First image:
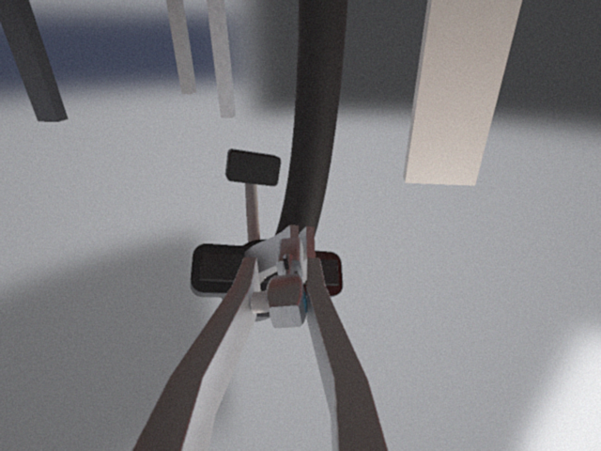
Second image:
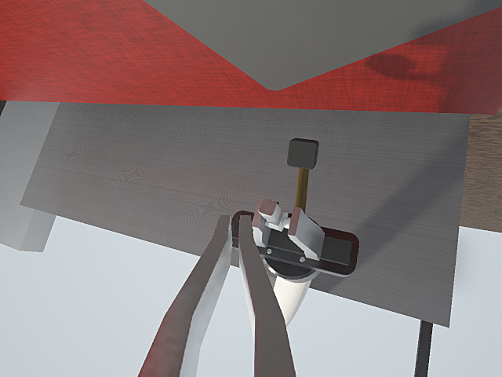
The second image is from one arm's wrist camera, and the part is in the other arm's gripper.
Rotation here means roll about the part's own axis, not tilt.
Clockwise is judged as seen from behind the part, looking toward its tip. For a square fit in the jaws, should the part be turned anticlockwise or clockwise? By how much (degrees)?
Clockwise, 6.9°
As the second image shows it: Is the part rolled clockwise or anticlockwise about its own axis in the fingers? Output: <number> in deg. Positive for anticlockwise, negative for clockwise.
-6.9
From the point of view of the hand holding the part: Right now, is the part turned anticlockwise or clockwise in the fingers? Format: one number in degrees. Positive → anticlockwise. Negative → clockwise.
6.9
